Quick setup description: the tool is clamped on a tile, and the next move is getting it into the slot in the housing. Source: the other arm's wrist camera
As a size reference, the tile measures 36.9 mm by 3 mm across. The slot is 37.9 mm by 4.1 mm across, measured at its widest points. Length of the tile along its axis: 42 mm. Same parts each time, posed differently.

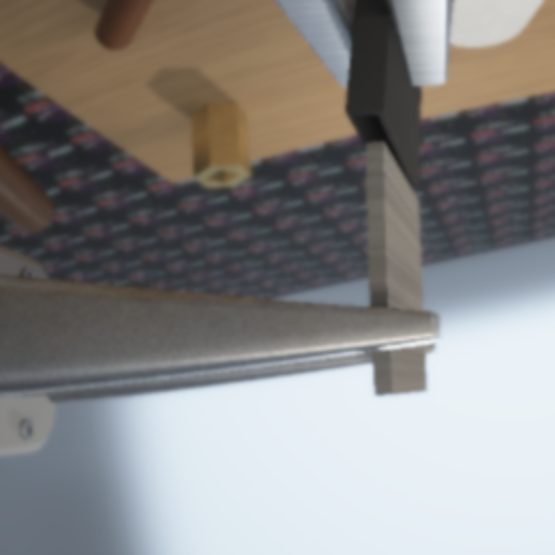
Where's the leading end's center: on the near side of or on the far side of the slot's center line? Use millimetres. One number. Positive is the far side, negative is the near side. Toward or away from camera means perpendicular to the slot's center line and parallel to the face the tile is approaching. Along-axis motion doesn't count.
6.9
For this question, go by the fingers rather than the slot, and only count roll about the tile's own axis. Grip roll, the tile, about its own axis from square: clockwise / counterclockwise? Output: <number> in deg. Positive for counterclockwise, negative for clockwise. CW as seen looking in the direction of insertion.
9
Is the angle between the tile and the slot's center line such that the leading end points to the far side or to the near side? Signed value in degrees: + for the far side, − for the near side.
0
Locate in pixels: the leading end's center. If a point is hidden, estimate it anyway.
(395,174)

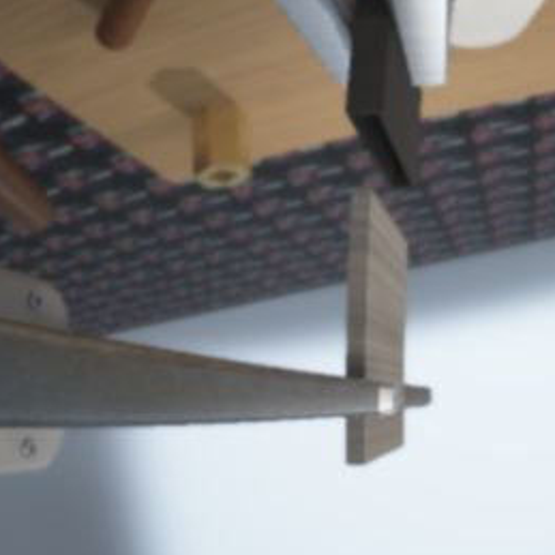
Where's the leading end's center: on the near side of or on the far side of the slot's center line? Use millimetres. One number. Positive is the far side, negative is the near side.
0.0
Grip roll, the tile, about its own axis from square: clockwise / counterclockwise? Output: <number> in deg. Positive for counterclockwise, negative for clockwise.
0
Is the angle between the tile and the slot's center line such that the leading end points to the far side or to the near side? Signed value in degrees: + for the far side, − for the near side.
0
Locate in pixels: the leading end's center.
(383,217)

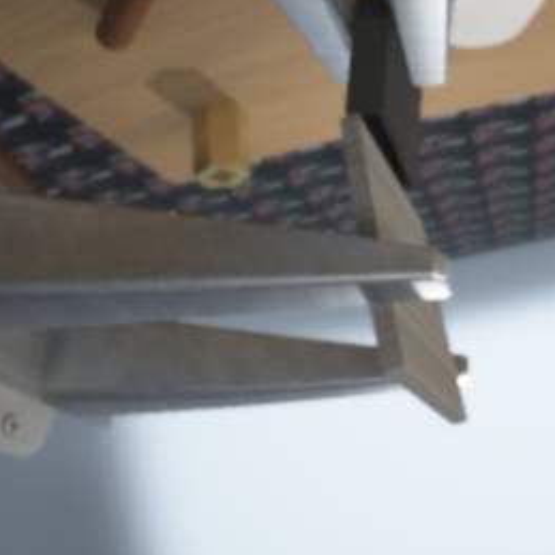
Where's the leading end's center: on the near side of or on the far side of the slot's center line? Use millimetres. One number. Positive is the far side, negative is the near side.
-3.4
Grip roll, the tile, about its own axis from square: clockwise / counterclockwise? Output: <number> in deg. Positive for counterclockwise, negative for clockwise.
9
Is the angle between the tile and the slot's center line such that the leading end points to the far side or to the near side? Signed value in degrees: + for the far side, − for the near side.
18
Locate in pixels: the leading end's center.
(385,175)

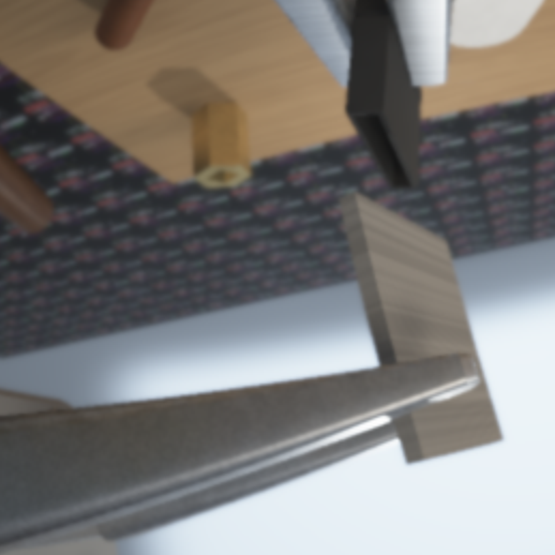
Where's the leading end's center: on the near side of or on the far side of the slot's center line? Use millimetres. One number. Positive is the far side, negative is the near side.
-0.6
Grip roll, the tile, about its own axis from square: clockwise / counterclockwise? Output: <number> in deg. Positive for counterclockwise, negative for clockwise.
17
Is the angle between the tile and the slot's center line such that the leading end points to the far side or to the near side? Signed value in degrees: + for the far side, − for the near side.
8
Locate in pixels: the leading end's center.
(398,221)

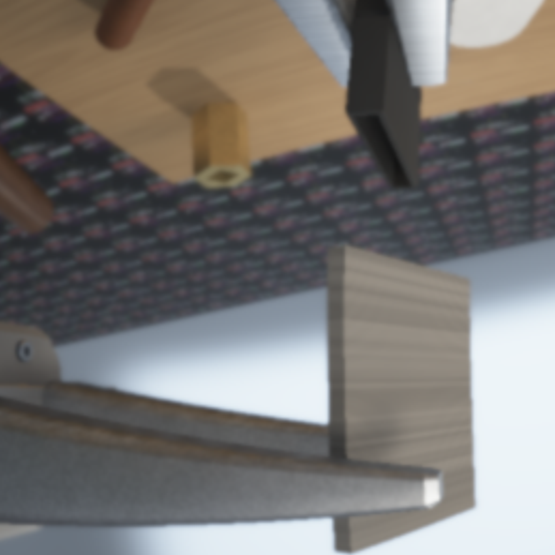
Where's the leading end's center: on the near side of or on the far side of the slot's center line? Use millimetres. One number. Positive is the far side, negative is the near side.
-12.1
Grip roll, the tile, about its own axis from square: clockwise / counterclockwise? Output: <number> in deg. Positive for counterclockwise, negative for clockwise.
24
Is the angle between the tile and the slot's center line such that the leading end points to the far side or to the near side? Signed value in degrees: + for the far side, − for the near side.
-1
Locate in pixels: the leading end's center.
(408,264)

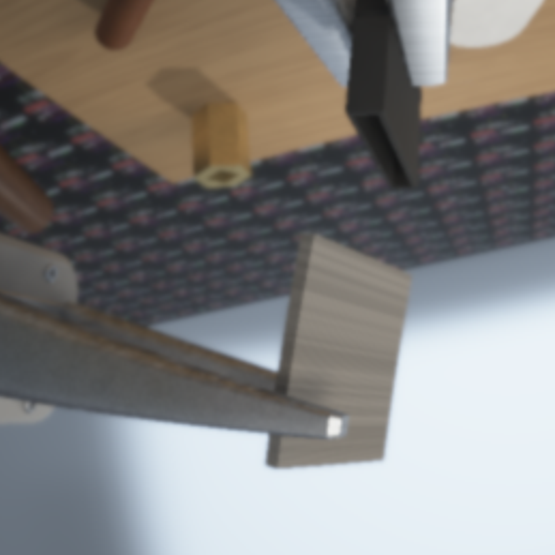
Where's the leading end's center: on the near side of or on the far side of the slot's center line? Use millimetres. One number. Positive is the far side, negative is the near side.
15.0
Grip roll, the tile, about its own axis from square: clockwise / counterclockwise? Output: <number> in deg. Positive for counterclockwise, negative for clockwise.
20
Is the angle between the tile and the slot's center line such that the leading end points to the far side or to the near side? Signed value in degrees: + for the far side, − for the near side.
-3
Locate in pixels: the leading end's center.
(362,255)

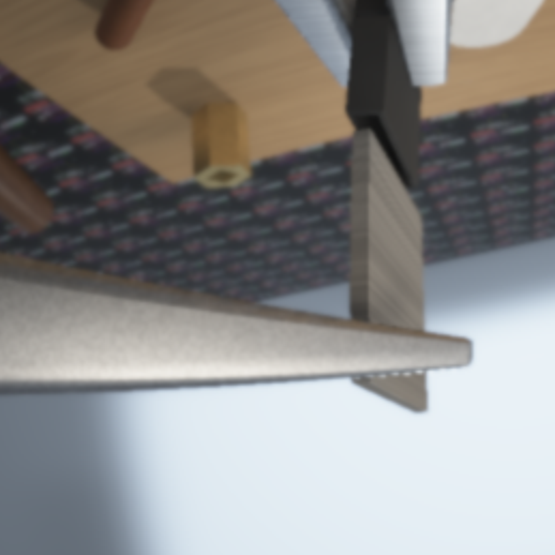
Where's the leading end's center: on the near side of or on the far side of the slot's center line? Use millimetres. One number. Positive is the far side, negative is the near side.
4.1
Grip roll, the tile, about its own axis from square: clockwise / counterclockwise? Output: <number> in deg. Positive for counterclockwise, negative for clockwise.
29
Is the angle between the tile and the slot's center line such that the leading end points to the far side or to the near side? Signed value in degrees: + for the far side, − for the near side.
9
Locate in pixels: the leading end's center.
(391,178)

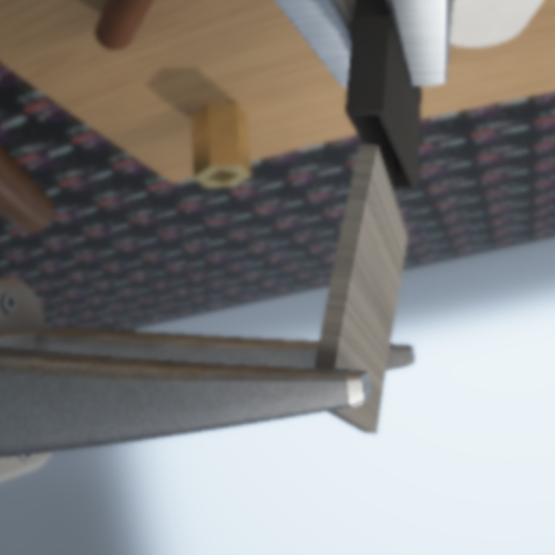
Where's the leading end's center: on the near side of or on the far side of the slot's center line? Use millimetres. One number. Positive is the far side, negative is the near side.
2.6
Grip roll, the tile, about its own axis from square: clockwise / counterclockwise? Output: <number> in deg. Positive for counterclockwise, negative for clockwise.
2
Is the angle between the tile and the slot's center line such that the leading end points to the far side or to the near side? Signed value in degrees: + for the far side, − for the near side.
9
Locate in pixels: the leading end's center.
(387,195)
